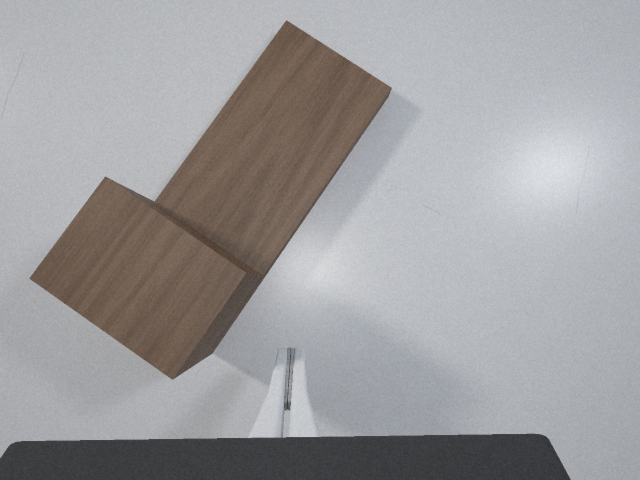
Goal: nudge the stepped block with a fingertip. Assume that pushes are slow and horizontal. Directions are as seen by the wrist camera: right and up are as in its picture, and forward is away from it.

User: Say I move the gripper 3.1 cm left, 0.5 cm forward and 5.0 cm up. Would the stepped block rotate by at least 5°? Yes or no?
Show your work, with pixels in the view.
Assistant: The push goes from (291, 351) to (212, 219).
In the view, it goes mostly up.
The center of mass is at (202, 233). Projected to the push's height, it's at (196, 230).
The push's line passes right of the center of mass.
Pushing up, right of the center of mass, turns it counterclockwise.
Answer: Yes

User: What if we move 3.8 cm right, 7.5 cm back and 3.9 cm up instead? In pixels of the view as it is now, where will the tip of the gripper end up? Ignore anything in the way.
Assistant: (455, 253)

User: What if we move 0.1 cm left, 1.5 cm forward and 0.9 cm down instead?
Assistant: (291, 364)

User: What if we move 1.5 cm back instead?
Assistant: (288, 362)

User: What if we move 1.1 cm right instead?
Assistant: (319, 351)

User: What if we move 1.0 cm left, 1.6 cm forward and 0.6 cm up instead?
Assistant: (269, 327)

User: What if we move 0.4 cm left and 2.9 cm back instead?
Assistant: (272, 376)
